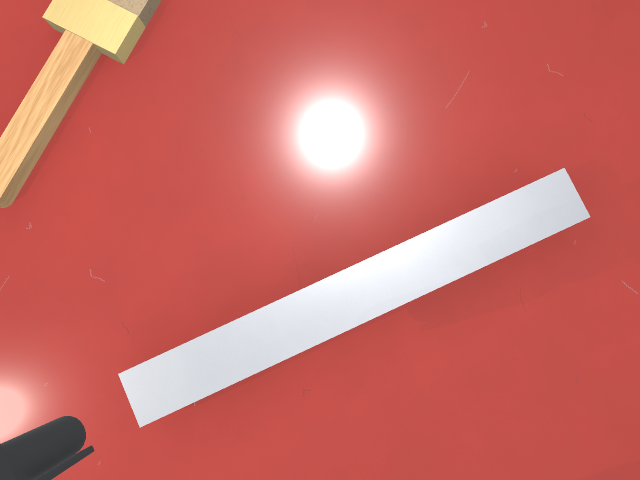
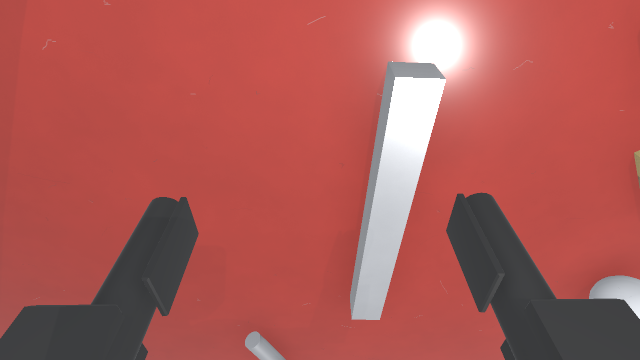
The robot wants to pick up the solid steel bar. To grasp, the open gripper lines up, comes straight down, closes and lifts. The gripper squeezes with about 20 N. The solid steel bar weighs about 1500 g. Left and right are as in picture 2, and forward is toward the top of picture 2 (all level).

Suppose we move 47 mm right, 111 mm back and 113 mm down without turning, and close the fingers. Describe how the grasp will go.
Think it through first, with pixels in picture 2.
Open fingertips: (320, 218) and (433, 216)
Their height above the table: 8 mm
Way in: clear.
The fingers overlap it by 18 mm from their tips.
Width at the pads: 29 mm
Once gripped, the pads press on it head-on.
Weight: about 1500 g
Center of mass: (382, 222), 1 mm horizontally from the middle of where it's gripped
The pads can hold that.
Answer: It's held firmly, and lifts cleanly.
